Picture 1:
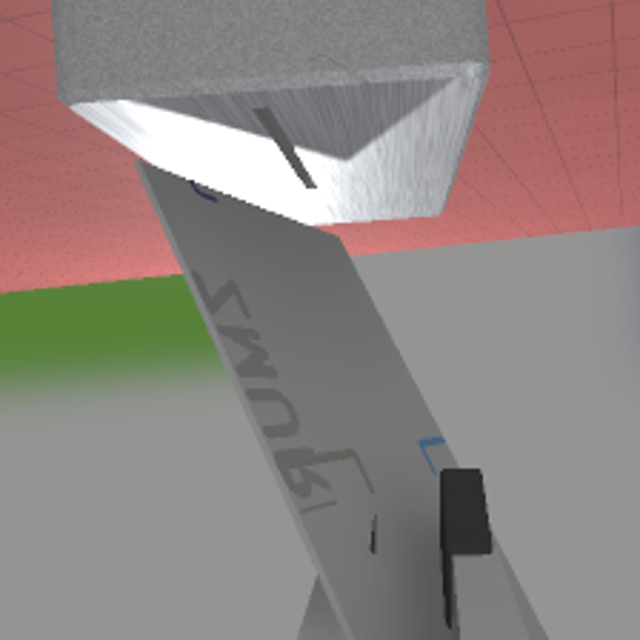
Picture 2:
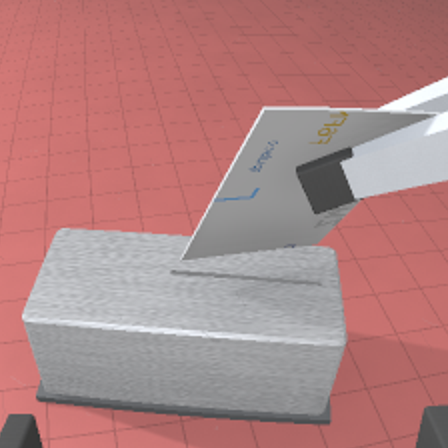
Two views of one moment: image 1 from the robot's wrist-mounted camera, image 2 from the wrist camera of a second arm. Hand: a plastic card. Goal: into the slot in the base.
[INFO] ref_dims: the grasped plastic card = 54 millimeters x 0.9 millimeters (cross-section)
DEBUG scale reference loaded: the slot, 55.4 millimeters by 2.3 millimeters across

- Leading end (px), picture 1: (256, 206)
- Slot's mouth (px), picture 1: (292, 157)
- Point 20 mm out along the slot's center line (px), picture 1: (301, 280)
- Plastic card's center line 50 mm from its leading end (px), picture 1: (397, 492)
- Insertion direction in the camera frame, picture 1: [-0.08, -1.00, 0.02]
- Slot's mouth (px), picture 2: (245, 277)
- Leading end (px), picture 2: (251, 251)
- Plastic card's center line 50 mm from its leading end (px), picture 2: (306, 182)
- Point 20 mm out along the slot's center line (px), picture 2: (250, 235)
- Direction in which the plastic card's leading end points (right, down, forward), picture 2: [-0.30, 0.33, 0.89]
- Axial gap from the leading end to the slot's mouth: 7.8 mm
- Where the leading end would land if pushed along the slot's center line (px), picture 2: (249, 267)
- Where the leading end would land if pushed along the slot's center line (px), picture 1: (253, 158)
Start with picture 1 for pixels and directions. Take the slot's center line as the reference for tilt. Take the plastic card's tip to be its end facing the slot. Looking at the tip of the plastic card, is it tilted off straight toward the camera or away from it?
Away
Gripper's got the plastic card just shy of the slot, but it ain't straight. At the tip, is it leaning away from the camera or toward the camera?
Away
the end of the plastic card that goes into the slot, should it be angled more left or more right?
right
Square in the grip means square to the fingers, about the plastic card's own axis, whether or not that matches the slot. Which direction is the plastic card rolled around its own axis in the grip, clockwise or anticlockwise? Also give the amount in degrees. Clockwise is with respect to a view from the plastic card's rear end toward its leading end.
Anticlockwise, 26°
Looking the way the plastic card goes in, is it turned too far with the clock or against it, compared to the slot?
Against it
